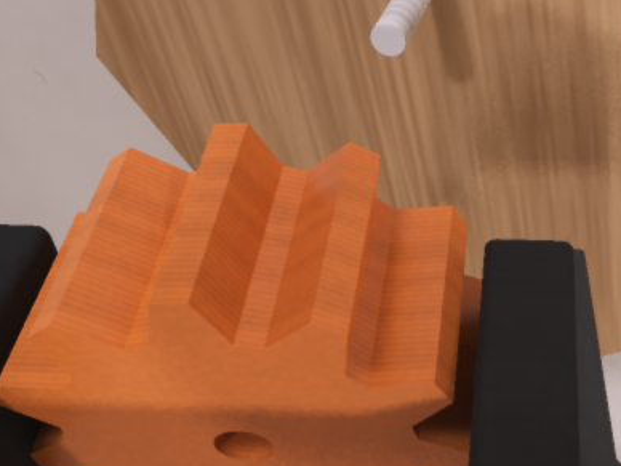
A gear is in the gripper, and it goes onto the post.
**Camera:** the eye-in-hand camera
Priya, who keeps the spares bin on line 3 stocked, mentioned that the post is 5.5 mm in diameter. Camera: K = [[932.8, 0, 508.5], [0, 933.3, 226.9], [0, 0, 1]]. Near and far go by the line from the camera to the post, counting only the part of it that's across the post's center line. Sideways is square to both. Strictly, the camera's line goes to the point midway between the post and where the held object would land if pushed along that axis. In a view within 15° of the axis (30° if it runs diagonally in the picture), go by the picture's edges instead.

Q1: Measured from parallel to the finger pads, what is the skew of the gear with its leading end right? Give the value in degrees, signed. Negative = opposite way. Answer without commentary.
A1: 0

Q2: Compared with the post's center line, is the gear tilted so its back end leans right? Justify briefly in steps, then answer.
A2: Leading end at (287,275)
20 mm back along its center line: (248,429)
If it were straight, that would be at (213,411)
The difference has a component of 40.0 px right
At about 10.21 px/mm, that's 40.0 / 10.21 = 3.9 mm
Its back end leans asin(3.9 / 20) = 11° that way, so its leading end points left
Answer: Yes

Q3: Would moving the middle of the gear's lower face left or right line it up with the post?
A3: Left

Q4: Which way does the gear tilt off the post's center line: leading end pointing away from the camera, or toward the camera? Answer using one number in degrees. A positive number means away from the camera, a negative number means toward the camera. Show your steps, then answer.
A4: If it were straight, the gear would be seen about 49° from end-on
It's seen about 52° from end-on
Its back end leans 52 - 49 = 3° away from the camera, so its leading end points toward the camera
Answer: -3

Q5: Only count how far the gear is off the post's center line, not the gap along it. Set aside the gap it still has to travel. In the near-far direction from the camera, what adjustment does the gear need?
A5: Move it nearer the camera.
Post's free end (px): (387,40)
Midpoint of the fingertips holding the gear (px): (282,304)
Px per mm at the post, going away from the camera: 5.5
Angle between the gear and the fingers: 6°
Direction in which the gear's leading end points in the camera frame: [0.03, -0.74, 0.67]
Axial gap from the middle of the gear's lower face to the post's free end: 48.9 mm
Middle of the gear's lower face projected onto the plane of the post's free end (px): (401,62)
